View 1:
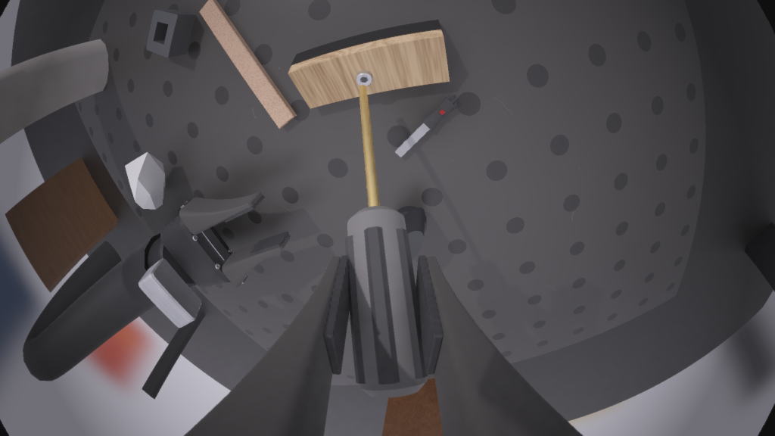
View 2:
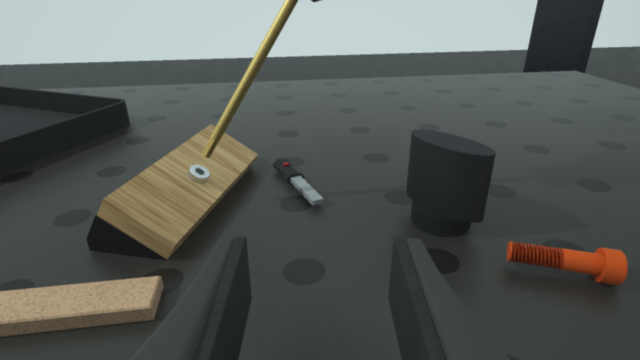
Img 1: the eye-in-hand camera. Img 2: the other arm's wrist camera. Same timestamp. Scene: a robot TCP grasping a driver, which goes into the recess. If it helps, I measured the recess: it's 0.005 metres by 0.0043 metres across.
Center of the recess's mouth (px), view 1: (364, 80)
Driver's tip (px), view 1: (362, 87)
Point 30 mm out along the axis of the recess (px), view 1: (360, 113)
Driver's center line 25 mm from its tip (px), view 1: (365, 115)
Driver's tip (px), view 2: (205, 155)
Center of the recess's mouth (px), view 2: (200, 171)
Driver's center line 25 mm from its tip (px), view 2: (230, 111)
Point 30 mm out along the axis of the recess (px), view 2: (226, 121)
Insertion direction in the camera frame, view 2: [-0.51, 0.72, 0.47]
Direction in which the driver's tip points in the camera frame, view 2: [-0.54, 0.77, 0.35]
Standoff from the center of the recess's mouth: 8.9 mm
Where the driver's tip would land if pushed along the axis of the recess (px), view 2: (198, 169)
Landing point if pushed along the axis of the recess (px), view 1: (363, 78)

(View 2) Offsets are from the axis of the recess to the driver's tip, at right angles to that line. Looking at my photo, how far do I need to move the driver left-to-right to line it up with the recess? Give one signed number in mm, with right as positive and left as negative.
+1.1 mm

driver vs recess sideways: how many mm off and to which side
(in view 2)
1.1 mm, left

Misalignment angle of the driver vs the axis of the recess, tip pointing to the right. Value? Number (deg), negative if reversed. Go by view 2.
-2

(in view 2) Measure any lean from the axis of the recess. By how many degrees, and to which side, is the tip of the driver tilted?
2° to the left

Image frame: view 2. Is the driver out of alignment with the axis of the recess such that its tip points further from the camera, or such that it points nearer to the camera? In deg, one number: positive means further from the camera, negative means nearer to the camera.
-7

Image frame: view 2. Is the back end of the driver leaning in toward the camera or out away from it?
away

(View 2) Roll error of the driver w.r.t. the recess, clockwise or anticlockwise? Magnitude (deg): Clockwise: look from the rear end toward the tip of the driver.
Hard to tell from this view: somewhere between 32° clockwise and 1° anticlockwise. A closer look or another angle would help.
